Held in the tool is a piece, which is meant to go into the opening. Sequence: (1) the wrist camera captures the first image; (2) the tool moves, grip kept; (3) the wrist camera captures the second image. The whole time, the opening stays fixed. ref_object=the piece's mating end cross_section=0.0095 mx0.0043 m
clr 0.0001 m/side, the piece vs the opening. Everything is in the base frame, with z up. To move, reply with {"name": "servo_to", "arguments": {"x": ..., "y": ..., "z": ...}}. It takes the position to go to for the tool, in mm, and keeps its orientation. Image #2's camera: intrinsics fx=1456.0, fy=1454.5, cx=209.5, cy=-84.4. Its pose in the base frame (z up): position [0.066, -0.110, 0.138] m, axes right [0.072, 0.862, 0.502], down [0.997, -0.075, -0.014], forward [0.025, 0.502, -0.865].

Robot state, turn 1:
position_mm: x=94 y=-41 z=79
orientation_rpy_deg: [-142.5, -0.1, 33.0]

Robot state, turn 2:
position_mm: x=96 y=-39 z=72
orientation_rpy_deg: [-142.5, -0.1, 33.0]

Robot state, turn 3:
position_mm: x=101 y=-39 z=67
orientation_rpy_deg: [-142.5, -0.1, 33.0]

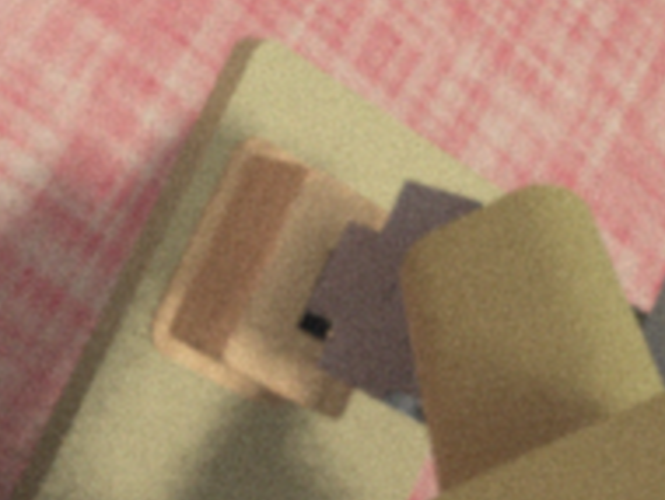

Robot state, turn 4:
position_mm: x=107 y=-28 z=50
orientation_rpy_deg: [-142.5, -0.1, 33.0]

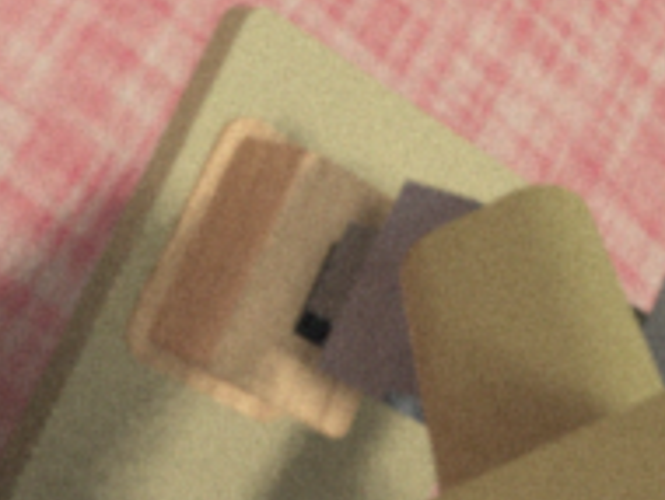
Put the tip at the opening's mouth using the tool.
{"name": "servo_to", "arguments": {"x": 109, "y": -30, "z": 50}}

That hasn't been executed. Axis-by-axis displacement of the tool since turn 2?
x=11 y=11 z=-22

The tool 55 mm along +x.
{"name": "servo_to", "arguments": {"x": 162, "y": -28, "z": 50}}
